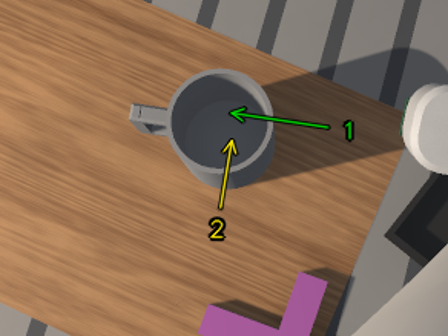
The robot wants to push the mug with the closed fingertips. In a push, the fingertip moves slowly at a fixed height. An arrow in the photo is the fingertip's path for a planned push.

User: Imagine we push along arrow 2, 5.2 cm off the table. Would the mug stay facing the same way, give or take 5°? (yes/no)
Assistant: no
